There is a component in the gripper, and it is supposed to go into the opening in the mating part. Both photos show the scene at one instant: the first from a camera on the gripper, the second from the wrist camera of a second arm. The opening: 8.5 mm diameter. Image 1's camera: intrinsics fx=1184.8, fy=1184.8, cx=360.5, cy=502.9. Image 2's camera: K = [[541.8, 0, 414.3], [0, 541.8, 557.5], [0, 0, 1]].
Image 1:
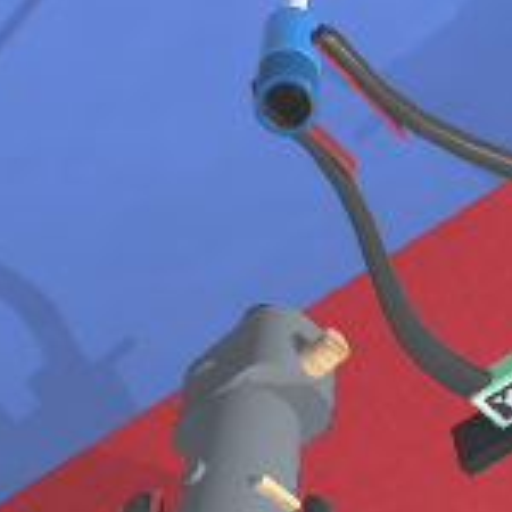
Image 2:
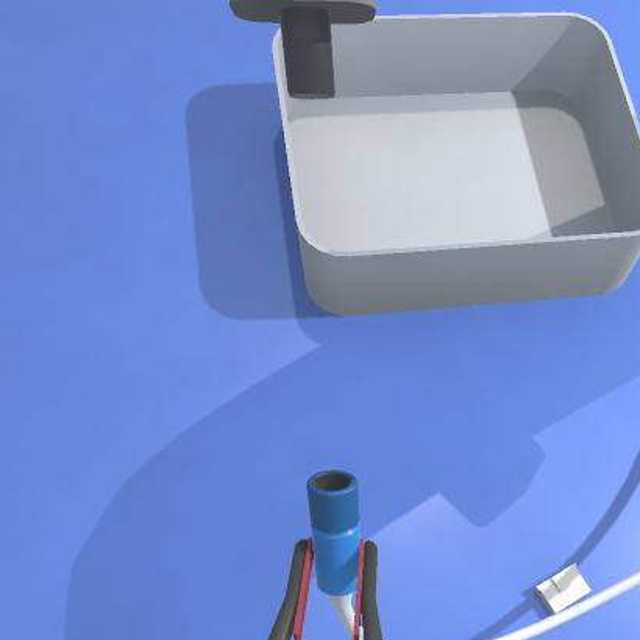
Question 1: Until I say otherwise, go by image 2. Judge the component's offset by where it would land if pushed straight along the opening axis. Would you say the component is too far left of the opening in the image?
No

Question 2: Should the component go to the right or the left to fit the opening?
It should go to the left.

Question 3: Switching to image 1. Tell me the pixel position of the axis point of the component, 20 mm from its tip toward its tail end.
[251, 419]

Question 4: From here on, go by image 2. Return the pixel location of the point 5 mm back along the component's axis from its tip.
[308, 54]

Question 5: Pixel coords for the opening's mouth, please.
[332, 481]

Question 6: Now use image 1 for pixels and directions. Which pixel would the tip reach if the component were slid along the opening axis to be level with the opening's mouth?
[284, 97]

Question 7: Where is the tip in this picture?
[266, 325]

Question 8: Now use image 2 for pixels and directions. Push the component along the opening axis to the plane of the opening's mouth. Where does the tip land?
[337, 478]

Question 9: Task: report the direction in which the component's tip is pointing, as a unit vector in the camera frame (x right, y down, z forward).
[0.01, 0.82, 0.57]

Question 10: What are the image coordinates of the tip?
[311, 96]

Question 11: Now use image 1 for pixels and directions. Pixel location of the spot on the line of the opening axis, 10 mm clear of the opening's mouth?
[284, 133]

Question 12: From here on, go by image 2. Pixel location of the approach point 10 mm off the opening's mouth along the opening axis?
[329, 440]

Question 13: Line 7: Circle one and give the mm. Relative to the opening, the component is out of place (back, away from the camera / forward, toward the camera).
Back, away from the camera, 1.4 mm

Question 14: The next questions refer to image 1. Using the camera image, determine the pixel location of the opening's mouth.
[286, 106]
